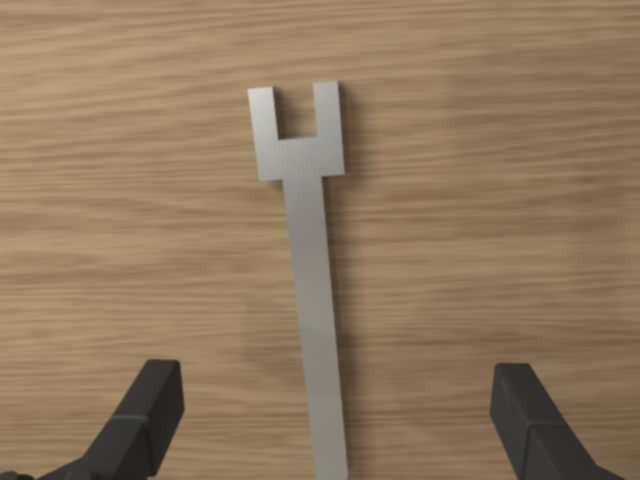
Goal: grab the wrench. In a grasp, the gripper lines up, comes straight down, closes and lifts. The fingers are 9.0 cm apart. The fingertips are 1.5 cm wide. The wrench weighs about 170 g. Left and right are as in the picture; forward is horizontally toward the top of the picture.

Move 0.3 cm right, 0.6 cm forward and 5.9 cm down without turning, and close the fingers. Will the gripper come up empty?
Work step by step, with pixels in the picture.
Open fingertips: [228, 287] and [458, 289]
Their height above the table: 0.5 cm
Way in: clear.
The fingers overlap it by 0.3 cm from their tips.
Width at the pads: 1.3 cm
Once gripped, the pads press on it head-on.
Weight: about 170 g
Center of mass: [313, 285], 0.1 cm horizontally from the middle of where it's gripped
The pads can hold that.
Answer: No
